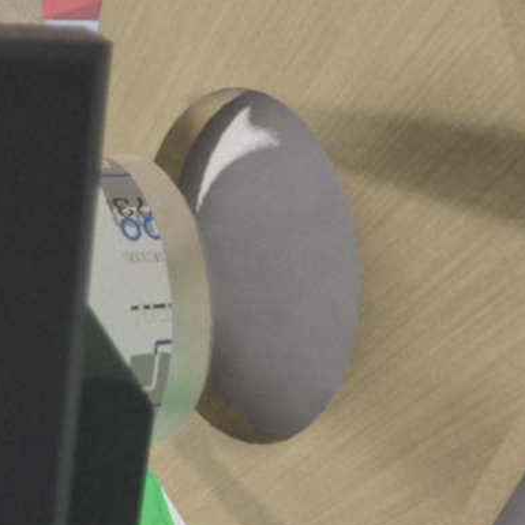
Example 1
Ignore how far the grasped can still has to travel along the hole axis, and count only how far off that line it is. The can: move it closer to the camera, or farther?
Closer
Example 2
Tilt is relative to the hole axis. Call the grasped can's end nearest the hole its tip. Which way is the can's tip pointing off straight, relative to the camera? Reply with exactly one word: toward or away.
toward
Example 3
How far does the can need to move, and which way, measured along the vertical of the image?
4.0 mm toward the top
